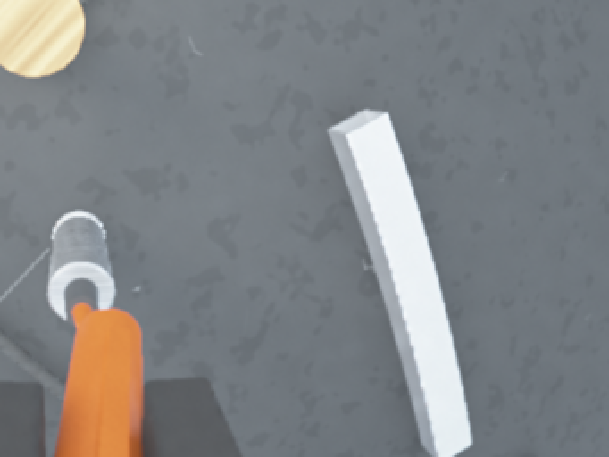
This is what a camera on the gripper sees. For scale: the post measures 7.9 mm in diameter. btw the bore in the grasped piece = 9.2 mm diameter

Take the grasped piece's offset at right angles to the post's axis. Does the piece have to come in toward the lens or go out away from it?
in
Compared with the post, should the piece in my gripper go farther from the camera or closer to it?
It should go closer to the camera.
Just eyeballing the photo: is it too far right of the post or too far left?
It's too far right.
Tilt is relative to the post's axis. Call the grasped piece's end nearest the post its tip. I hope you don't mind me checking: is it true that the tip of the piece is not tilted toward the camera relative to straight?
No
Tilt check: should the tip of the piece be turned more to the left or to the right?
left
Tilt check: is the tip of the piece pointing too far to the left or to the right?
right
